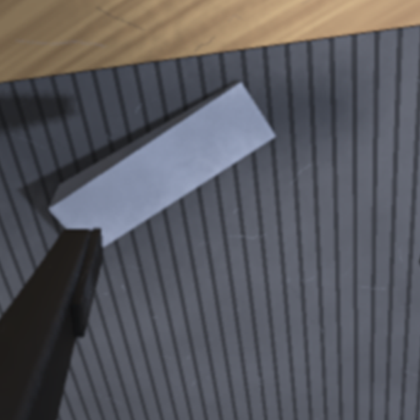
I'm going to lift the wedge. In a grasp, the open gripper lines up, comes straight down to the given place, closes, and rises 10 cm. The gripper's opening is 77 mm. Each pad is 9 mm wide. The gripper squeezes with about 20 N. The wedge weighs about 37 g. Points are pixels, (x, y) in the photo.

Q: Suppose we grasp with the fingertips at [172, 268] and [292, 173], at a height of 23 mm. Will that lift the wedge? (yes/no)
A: no
